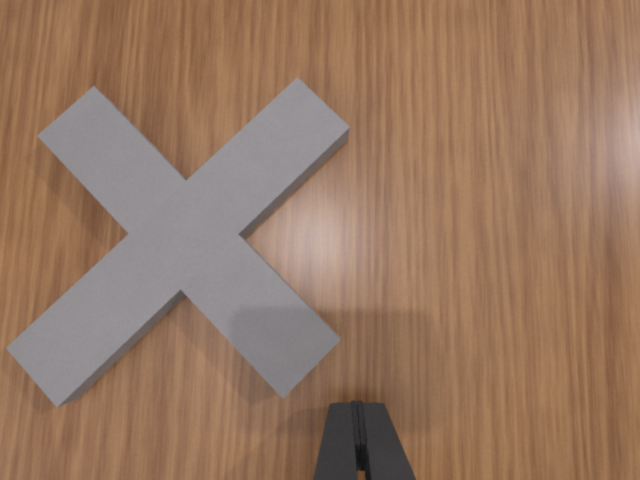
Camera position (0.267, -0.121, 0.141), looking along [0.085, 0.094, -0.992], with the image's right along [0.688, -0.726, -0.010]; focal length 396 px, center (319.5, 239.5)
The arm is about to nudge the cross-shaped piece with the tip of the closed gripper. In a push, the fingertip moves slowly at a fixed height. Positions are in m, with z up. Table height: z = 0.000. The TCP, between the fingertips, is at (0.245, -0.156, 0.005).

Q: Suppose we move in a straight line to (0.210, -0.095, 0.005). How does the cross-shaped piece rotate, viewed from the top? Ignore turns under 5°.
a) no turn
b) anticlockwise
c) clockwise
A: c
